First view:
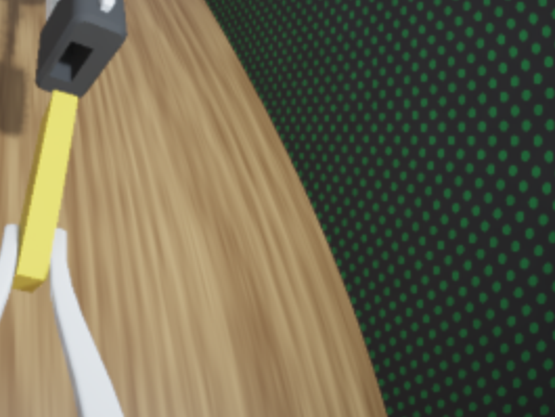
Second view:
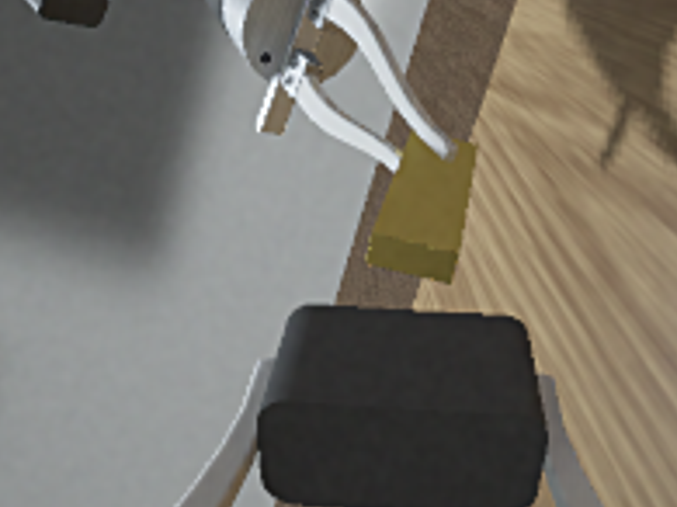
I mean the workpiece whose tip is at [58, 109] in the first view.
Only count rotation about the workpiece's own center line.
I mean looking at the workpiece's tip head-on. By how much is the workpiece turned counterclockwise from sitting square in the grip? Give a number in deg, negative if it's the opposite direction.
11
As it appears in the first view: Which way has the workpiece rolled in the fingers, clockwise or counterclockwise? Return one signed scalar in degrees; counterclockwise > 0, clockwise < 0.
-11
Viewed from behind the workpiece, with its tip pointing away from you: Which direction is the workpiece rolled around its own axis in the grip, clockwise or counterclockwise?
Clockwise
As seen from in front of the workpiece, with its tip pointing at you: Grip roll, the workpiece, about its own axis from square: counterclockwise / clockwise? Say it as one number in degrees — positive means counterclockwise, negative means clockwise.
11
